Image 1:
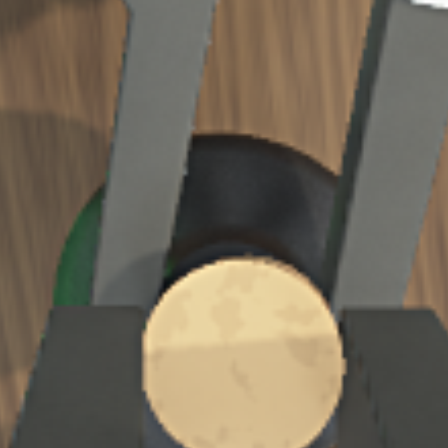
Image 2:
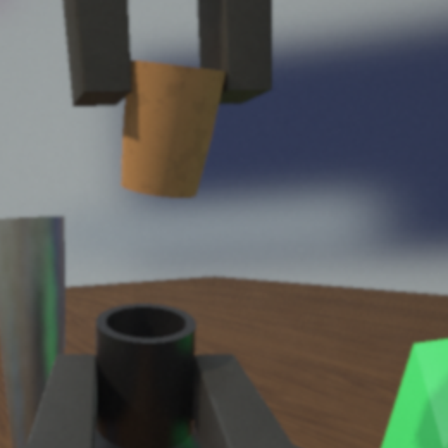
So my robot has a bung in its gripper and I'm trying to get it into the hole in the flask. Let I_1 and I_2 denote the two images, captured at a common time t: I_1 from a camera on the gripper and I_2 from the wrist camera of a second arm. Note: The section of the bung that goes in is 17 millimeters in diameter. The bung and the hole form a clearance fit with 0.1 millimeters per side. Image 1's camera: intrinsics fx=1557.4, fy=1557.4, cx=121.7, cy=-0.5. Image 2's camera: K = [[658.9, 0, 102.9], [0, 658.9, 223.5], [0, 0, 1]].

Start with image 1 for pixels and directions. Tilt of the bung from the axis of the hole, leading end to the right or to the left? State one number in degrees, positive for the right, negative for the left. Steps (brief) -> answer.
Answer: Leading end at [255, 328]
20 mm back along its center line: [243, 357]
If it were straight, that would be at [270, 359]
The difference has a component of 27.0 px to the left
At about 11.01 px/mm, that's 27.0 / 11.01 = 2.5 mm
Its back end leans asin(2.5 / 20) = 7° that way, so its leading end points to the right
Answer: +7
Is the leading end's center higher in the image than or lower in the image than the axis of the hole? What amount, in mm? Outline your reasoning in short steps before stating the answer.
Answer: Leading end at [255, 328], hole at [241, 346]
Gap along the axis ≈ 29.9 mm
Pushed straight in, it lands at [237, 294]
Its miss has a component of 51.5 px toward the top of the picture
Scale that way ≈ 8.25 px/mm
Offset = 51.5 / 8.25 = 6.2 mm
Answer: higher, 6.2 mm
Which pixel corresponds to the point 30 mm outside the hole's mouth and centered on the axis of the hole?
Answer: [259, 390]
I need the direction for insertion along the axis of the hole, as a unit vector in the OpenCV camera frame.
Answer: [0.01, 0.07, 1.00]
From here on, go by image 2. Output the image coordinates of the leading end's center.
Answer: [158, 189]
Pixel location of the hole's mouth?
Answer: [145, 321]
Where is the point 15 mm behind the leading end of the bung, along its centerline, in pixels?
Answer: [169, 111]
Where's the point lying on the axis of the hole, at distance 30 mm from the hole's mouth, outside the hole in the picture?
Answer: [148, 183]
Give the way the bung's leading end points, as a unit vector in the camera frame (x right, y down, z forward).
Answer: [-0.12, 0.97, 0.23]
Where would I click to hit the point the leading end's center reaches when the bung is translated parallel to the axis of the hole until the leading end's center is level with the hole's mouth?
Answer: [155, 333]
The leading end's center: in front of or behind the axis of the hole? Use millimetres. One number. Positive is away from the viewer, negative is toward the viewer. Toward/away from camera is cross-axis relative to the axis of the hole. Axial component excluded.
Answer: -5.9
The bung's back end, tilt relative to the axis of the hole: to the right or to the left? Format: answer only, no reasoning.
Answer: right
